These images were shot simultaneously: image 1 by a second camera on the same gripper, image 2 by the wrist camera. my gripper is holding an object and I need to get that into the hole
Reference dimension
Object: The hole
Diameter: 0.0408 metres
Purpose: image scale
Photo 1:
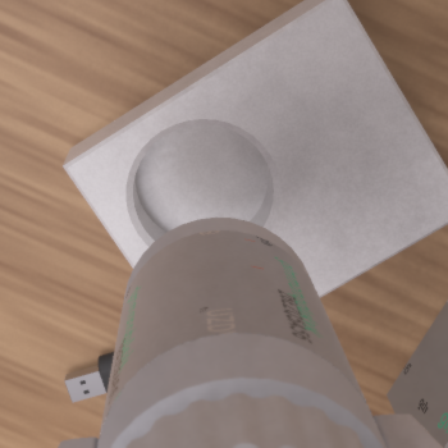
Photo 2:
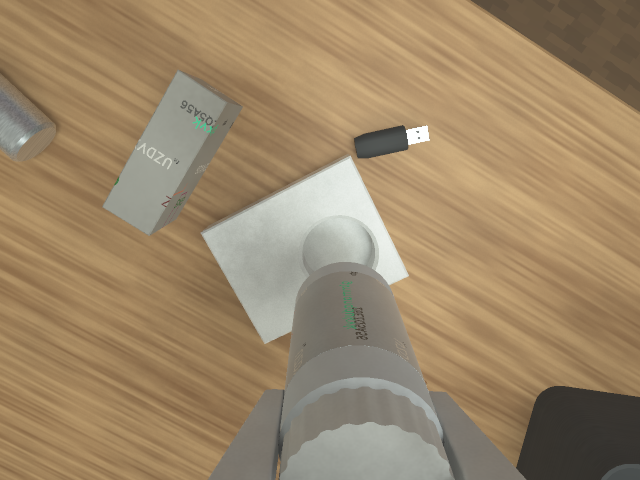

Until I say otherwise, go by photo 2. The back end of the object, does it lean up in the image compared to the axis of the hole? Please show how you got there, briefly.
Leading end at (344, 306)
50 mm back along its center line: (352, 379)
If it were straight, that would be at (352, 368)
The difference has a component of 10.7 px down in the image
At about 3.12 px/mm, that's 10.7 / 3.12 = 3.4 mm
Its back end leans asin(3.4 / 50) = 4° that way, so its leading end points up in the image
Final answer: no
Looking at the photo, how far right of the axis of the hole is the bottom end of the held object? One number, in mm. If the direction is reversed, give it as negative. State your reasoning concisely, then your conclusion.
Leading end at (344, 306), hole at (338, 254)
Gap along the axis ≈ 79.8 mm
Pushed straight in, it lands at (337, 254)
Its miss has a component of 0.8 px left
Scale that way ≈ 1.81 px/mm
Offset = 0.8 / 1.81 = 0.4 mm
Final answer: -0.4
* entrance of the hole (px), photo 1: (203, 195)
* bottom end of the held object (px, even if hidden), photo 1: (218, 307)
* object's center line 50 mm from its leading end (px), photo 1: (232, 419)
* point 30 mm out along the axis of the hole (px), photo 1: (207, 228)
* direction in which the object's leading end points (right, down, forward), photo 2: [0.02, -0.30, 0.95]
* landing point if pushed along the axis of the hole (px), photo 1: (205, 195)
